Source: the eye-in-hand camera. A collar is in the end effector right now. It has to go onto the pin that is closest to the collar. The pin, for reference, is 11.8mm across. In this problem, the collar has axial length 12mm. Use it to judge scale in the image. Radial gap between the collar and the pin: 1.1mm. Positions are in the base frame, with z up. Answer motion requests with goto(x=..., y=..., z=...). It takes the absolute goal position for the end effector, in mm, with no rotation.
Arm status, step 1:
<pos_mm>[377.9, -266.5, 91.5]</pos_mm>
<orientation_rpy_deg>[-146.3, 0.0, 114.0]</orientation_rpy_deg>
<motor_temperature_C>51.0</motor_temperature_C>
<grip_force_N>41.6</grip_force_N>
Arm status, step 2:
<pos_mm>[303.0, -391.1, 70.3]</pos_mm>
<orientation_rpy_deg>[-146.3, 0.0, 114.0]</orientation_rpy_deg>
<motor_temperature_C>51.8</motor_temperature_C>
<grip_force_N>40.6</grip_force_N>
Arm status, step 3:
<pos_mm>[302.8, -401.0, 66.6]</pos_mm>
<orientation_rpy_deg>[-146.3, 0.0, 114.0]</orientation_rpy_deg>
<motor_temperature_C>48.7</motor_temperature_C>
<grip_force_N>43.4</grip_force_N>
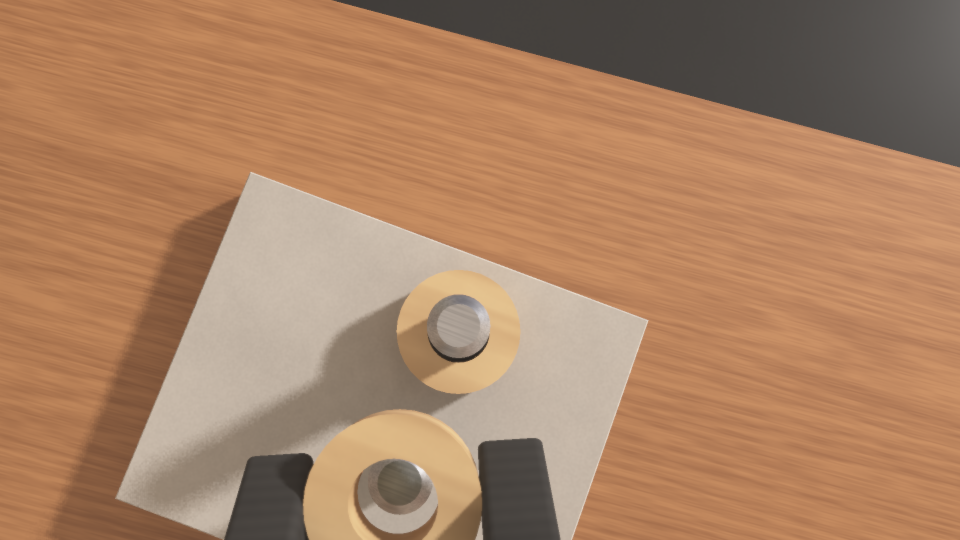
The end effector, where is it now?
[302.8, -401.0, 66.6]
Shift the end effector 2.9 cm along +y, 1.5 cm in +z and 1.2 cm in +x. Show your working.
Now at [302.8, -401.0, 66.6]
Move by [12.0, 29.0, 15.0]
x: 302.8 + 12.0 = 314.8
y: -401.0 + 29.0 = -372.0
z: 66.6 + 15.0 = 81.6
Final answer: goto(x=314.8, y=-372.0, z=81.6)
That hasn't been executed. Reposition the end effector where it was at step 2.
goto(x=303.0, y=-391.1, z=70.3)
